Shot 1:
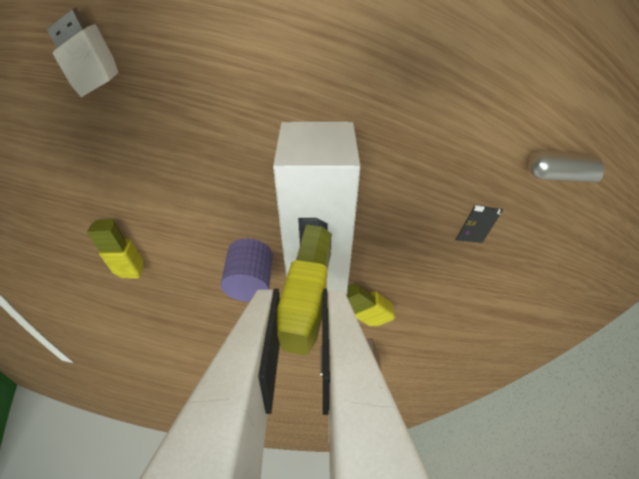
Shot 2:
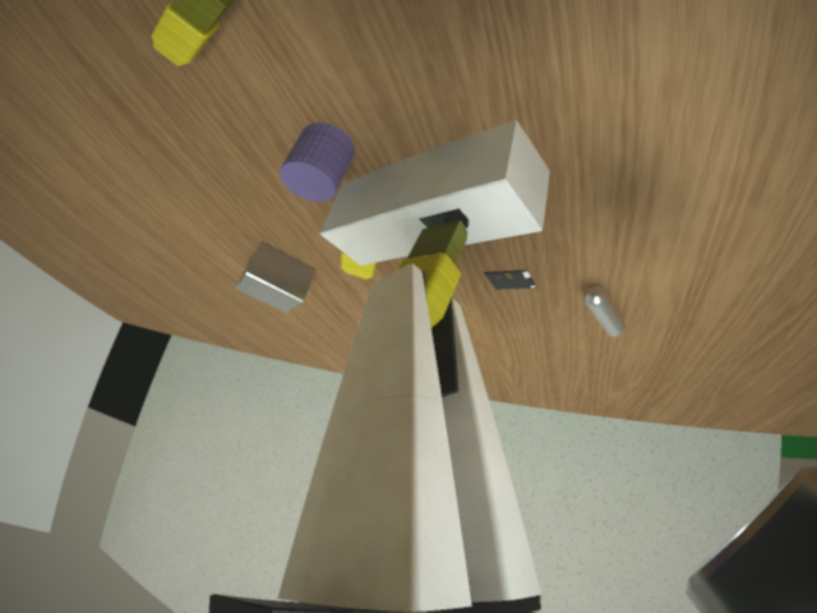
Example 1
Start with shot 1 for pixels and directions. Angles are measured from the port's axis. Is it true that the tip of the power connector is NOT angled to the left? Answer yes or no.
yes
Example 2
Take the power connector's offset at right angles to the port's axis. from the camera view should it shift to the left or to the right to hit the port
to the left
